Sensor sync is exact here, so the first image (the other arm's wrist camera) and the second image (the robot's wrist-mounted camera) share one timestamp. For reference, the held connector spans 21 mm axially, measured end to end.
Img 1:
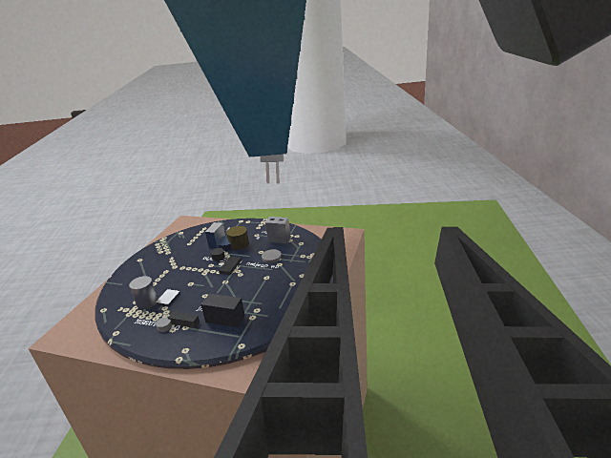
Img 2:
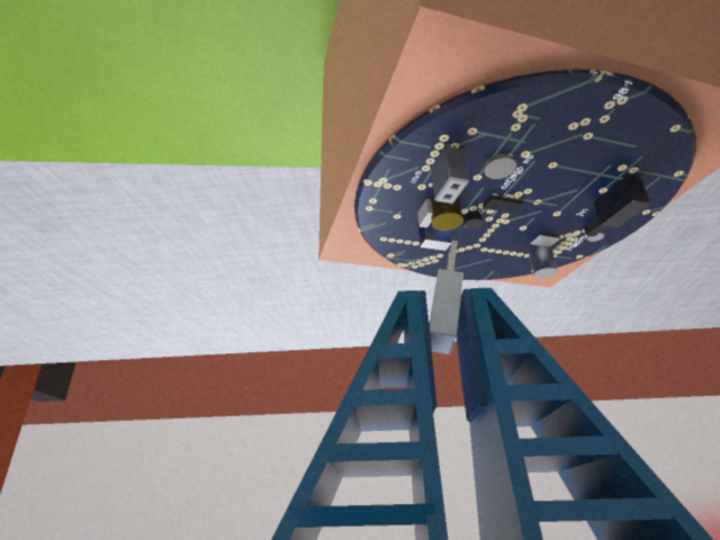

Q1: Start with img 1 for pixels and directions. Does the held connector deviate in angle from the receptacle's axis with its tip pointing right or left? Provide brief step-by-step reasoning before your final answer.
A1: Tip at (273, 183)
10 mm back along its center line: (271, 155)
If it were straight, that would be at (269, 156)
The difference has a component of 2.6 px right
At about 2.89 px/mm, that's 2.6 / 2.89 = 0.9 mm
Its tail end leans asin(0.9 / 10) = 5° that way, so its tip points left
Answer: Left
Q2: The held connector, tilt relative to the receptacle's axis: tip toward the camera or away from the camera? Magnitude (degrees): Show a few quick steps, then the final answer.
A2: Tip at (273, 183)
10 mm back along its center line: (271, 155)
If it were straight, that would be at (269, 156)
The difference has a component of 2.2 px away from the camera
At about 0.96 px/mm, that's 2.2 / 0.96 = 2.3 mm
Its tail end leans asin(2.3 / 10) = 13° that way, so its tip points toward the camera
Answer: 13 degrees toward
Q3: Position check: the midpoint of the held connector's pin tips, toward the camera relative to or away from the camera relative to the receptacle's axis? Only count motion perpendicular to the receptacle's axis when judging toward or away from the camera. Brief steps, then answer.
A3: Img 1: tip at (273, 183), receptacle at (276, 219)
Img 2: tip at (453, 247), receptacle at (451, 192)
Let g be the gap along the axis, d the offset away from img 1's camera, and s the offset to the right in img 1
s ≈ 0.4 mm
In img 1 it looks 12.8 mm out along the axis: 0.89 g + 0.46 d = 12.8
In img 2 it looks -1.2 mm across the axis (right is positive): -0.99 d + 0.11 s = -1.2
Solving: g = 13.7 mm, d = 1.3 mm
Answer: Away
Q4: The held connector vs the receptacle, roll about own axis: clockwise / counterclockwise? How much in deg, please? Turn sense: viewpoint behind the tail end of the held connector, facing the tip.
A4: 18 degrees counterclockwise
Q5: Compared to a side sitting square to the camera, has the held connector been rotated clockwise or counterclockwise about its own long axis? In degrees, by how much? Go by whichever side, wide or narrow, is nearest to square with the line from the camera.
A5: Can't tell exactly from this view: somewhere between 29 degrees clockwise and 8 degrees counterclockwise. A closer look or another angle would help.
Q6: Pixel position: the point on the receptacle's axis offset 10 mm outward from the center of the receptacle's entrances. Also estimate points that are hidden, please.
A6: (273, 194)
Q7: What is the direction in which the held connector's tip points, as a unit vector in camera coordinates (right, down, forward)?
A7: [0.02, 0.96, 0.27]
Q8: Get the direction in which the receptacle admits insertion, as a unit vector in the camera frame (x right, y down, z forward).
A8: [0.09, 0.87, 0.49]
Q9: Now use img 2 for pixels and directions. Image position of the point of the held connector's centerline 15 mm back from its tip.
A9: (443, 315)
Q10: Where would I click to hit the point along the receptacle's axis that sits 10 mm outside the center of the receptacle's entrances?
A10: (457, 231)
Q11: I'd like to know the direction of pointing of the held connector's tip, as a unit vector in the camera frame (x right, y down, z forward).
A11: [0.22, -0.83, 0.52]
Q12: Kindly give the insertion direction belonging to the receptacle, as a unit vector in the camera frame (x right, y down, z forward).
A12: [-0.02, -0.88, 0.48]
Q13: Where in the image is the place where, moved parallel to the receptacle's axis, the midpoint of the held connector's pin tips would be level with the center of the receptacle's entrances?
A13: (445, 191)
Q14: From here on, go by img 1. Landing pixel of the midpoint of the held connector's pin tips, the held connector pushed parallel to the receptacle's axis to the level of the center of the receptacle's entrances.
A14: (277, 217)
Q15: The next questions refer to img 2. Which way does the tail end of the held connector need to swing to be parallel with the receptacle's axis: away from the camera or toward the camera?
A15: Away
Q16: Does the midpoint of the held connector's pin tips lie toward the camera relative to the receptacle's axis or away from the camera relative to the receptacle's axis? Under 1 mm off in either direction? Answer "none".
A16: none
